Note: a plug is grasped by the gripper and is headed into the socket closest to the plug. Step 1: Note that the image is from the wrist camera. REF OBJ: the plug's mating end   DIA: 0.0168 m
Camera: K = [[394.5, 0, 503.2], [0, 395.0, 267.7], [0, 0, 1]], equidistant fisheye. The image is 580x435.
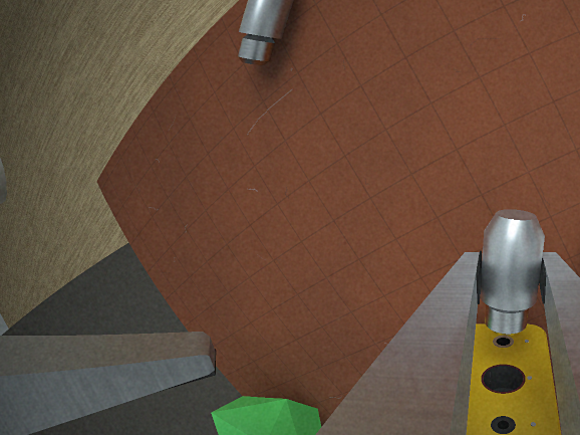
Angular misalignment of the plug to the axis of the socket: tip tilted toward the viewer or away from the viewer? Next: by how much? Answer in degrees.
Toward, 3°
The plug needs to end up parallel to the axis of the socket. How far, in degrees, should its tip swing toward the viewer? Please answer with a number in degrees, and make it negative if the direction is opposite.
-3
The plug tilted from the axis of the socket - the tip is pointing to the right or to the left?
Left
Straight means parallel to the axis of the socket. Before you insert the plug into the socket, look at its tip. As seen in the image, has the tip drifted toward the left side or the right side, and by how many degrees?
The left side, 5 degrees
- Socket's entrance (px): (503, 378)
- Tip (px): (505, 327)
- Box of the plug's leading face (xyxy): [490, 320, 519, 335]
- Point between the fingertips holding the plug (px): (510, 263)
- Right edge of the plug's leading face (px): (519, 328)
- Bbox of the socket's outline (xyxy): [483, 365, 523, 391]
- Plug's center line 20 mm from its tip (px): (509, 282)
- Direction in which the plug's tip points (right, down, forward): [-0.08, 0.92, 0.39]
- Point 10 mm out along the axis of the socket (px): (503, 360)
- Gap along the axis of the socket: 26.8 mm
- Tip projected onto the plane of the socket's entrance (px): (505, 377)
